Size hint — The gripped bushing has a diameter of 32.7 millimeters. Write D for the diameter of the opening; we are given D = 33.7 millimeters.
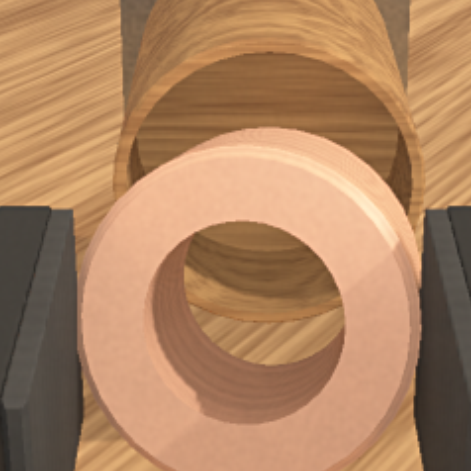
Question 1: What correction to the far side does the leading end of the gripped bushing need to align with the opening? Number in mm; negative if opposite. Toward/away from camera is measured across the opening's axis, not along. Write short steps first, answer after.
Leading end at (269, 277), opening at (269, 186)
Gap along the axis ≈ 14.6 mm
Pushed straight in, it lands at (267, 217)
Its miss has a component of 30.5 px to the far side
Scale that way ≈ 7.7 px/mm
Offset = 30.5 / 7.7 = 4.0 mm
Answer: -4.0

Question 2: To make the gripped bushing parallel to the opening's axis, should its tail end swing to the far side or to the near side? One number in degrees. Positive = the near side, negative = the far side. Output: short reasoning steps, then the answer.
Leading end at (269, 277)
20 mm back along its center line: (246, 318)
If it were straight, that would be at (272, 381)
The difference has a component of 57.8 px to the near side
At about 9.29 px/mm, that's 57.8 / 9.29 = 6.2 mm
Its tail end leans asin(6.2 / 20) = 18° that way, so its leading end points to the far side
Answer: -18

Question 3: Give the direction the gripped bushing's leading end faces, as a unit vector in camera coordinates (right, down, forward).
[0.13, 0.00, 0.99]
